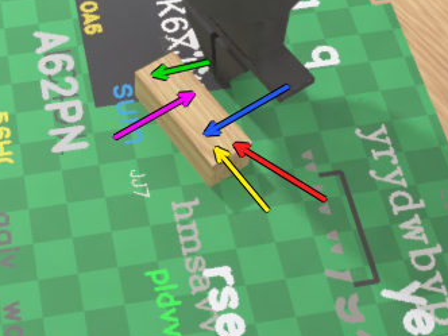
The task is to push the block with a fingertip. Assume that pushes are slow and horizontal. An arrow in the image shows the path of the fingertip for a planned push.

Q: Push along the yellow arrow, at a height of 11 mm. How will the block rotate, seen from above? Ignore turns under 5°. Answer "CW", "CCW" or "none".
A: none
